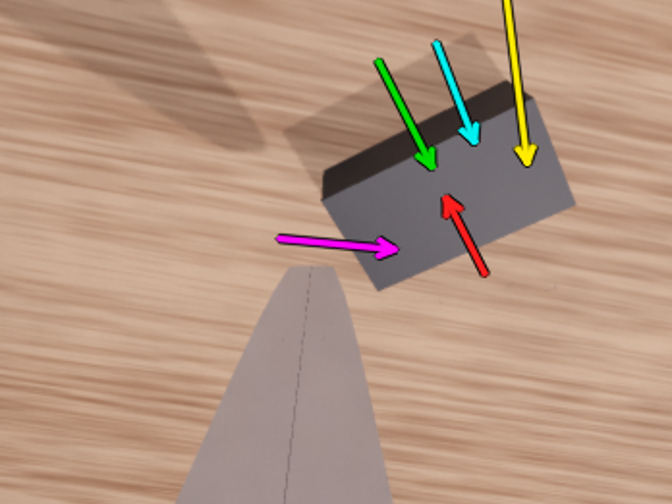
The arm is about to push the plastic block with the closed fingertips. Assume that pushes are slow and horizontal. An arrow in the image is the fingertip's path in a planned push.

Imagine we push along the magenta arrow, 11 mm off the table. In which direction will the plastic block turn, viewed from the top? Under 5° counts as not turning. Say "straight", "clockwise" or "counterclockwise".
counterclockwise
